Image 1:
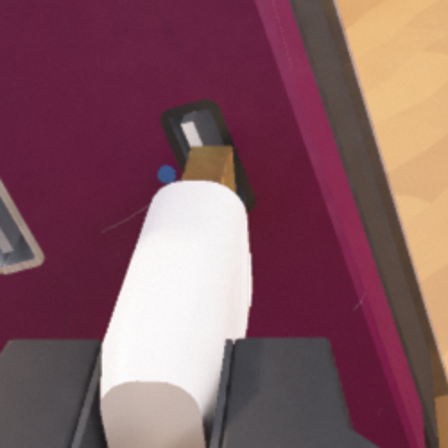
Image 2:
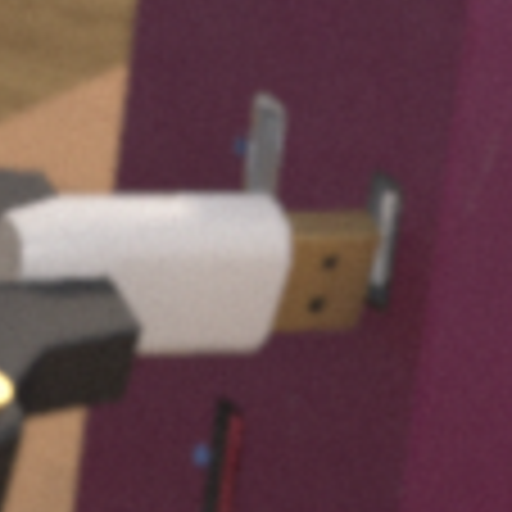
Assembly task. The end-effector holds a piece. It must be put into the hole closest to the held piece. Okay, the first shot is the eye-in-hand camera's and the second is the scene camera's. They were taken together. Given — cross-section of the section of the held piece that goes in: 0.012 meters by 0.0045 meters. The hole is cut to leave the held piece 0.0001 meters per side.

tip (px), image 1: [216, 193]
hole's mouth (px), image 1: [209, 162]
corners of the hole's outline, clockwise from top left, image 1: [168, 119], [209, 107], [247, 203], [209, 213]
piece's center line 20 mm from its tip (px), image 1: [192, 292]
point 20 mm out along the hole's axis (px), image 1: [187, 258]
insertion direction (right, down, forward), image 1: [-0.01, -0.64, 0.77]
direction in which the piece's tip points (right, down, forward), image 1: [0.01, -0.63, 0.78]
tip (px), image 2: [361, 269]
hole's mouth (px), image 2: [379, 241]
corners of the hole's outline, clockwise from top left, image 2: [376, 178], [398, 192], [383, 304], [361, 289]
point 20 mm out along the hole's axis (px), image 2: [211, 248]
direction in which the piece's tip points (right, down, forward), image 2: [0.88, 0.07, 0.47]
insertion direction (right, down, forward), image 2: [0.88, 0.05, 0.47]
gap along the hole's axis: 0.002 m
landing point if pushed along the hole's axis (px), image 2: [375, 269]
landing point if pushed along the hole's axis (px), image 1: [218, 186]

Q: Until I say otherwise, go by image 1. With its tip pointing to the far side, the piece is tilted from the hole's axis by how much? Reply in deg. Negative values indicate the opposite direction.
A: 0

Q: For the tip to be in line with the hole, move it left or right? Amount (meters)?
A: left, 0.002 m

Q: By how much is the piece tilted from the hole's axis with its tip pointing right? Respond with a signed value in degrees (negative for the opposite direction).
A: 1

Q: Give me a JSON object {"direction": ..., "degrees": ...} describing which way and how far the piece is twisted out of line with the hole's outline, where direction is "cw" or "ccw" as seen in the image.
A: {"direction": "cw", "degrees": 16}

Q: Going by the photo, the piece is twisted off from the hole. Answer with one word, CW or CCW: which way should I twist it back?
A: CCW

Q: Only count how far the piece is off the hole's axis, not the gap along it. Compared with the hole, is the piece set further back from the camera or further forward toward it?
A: Further back

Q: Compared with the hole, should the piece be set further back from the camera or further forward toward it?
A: Further forward

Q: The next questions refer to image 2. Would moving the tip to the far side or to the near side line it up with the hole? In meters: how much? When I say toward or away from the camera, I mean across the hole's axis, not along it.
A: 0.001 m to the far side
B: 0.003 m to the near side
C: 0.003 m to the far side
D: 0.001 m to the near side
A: D

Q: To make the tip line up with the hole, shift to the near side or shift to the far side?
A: near side
